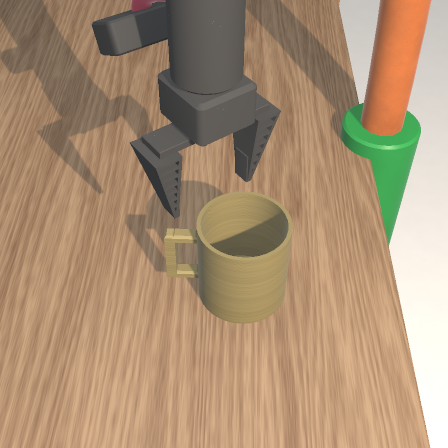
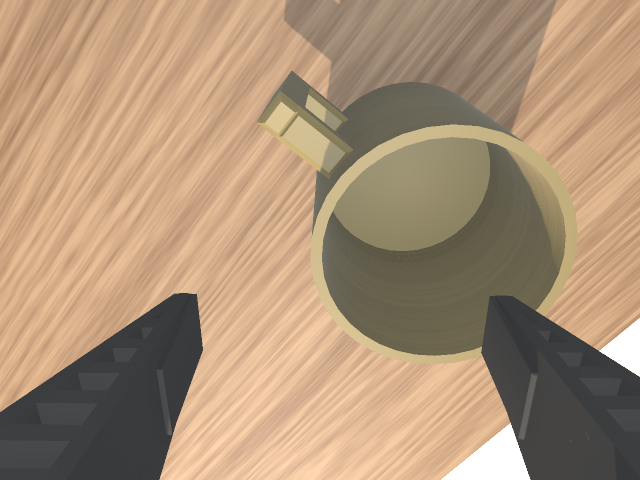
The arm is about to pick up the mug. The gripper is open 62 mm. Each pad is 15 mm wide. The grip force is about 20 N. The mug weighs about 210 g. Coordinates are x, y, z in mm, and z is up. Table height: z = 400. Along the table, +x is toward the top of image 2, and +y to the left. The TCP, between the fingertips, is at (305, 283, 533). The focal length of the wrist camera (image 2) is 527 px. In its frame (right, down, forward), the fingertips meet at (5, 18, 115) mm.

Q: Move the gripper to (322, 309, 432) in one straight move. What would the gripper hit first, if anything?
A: The mug

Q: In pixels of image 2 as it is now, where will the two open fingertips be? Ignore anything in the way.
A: (186, 138) and (349, 139)

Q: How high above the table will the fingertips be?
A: 32 mm

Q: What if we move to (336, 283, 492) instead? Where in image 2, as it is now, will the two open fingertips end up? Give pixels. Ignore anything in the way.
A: (223, 139) and (458, 140)

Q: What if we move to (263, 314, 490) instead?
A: (146, 358) and (336, 360)
